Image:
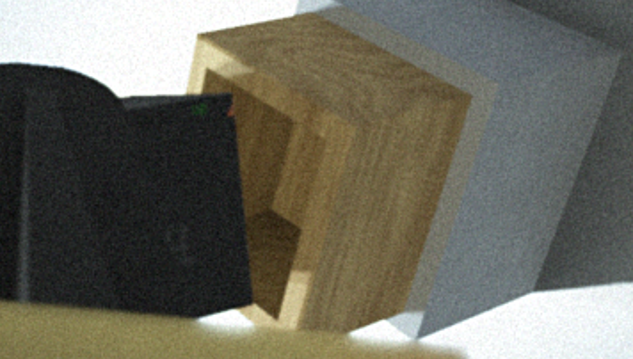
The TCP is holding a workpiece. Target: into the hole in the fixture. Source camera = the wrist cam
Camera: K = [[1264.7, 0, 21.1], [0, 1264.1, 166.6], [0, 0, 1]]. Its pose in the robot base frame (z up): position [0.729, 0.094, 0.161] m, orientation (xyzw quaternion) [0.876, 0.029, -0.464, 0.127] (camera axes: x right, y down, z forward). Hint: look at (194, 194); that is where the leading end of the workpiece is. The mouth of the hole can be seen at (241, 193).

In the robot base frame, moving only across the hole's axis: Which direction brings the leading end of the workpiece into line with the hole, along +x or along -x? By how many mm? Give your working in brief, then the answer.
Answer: Move down in the image ≈ 1.6 mm, along [0.36, -0.93, 0.00]
Move farther from the camera ≈ 0.1 mm, along [-0.93, -0.36, 0.00]
x: 1.6 × 0.36 + 0.1 × -0.93 = 0.5 mm
=> 0.5 mm +x
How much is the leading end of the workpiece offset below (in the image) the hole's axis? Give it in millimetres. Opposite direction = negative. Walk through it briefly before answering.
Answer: Leading end at (194, 194), hole at (241, 193)
Gap along the axis ≈ 7.7 mm
Pushed straight in, it lands at (238, 181)
Its miss has a component of 12.2 px up in the image
Scale that way ≈ 7.67 px/mm
Offset = 12.2 / 7.67 = 1.6 mm
=> -1.6
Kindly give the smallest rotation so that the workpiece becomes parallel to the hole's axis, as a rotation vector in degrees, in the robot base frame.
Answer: [1, 4, 0]
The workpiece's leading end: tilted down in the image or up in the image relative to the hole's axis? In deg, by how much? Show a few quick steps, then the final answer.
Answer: Leading end at (194, 194)
10 mm back along its center line: (130, 207)
If it were straight, that would be at (134, 210)
The difference has a component of 4.2 px up in the image
At about 8.12 px/mm, that's 4.2 / 8.12 = 0.5 mm
Its back end leans asin(0.5 / 10) = 3° that way, so its leading end points down in the image
=> 3° down
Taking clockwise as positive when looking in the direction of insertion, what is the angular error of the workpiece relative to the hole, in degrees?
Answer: -26°
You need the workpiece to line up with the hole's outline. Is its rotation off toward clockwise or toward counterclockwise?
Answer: It's off toward counterclockwise.
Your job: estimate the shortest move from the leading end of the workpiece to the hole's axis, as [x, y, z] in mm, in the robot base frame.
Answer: [0.5, -1.5, 0.0]
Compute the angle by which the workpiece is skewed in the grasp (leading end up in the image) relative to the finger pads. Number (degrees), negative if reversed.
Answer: 0
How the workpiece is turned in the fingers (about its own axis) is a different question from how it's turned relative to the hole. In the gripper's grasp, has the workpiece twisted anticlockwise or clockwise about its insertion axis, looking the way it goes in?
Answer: Anticlockwise
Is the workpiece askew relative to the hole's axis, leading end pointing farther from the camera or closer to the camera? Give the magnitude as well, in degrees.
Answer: 4° closer
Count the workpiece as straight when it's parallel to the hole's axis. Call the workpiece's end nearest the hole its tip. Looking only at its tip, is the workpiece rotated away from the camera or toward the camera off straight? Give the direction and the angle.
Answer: Toward the camera, 4°
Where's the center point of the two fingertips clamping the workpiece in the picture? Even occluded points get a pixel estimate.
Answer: (21, 200)
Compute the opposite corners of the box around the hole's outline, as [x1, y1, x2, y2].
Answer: [171, 66, 325, 322]
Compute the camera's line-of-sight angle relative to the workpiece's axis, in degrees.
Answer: 54
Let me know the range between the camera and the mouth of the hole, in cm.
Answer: 16.8 cm
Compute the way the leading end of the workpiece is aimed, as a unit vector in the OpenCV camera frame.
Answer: [0.86, -0.16, 0.48]
